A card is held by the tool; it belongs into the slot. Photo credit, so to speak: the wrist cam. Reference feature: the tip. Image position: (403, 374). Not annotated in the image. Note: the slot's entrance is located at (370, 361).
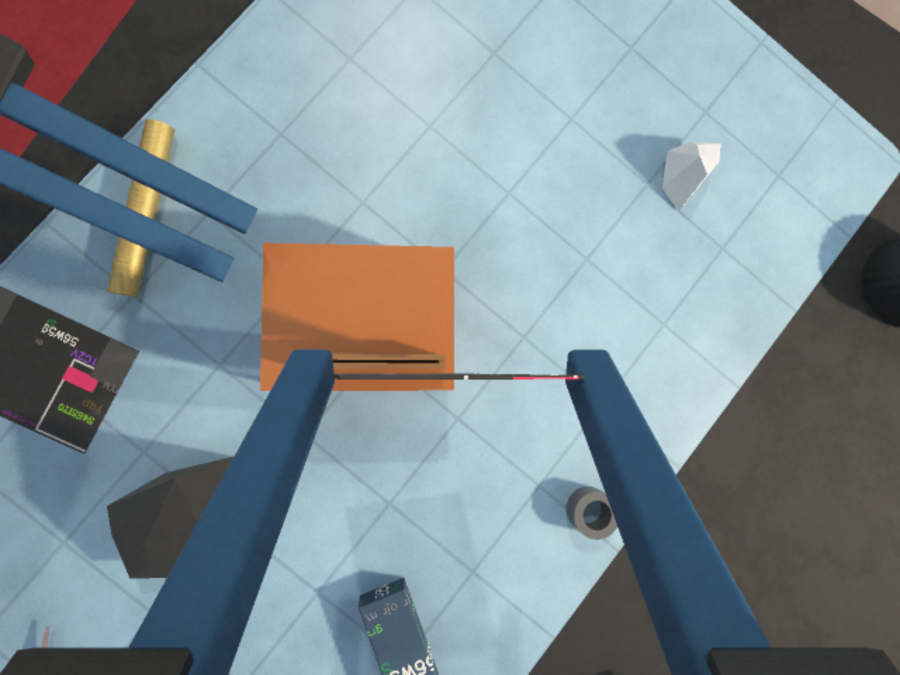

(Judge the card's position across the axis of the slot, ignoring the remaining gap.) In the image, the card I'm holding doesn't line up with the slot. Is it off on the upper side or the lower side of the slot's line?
lower
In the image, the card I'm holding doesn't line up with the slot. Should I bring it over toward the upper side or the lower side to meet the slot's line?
upper
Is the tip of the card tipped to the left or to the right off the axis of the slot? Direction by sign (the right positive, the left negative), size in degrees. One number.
-8.5
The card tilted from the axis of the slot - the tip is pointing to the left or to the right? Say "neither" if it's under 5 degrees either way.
Left
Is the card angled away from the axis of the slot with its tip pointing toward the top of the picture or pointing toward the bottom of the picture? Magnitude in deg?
0.3 degrees up
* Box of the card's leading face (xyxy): [330, 373, 471, 376]
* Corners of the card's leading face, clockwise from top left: (330, 373), (471, 373), (471, 376), (330, 376)
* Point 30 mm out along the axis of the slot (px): (366, 359)
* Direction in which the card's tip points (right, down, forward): [-0.24, 0.06, 0.97]
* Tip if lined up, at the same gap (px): (367, 360)
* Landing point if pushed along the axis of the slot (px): (402, 374)
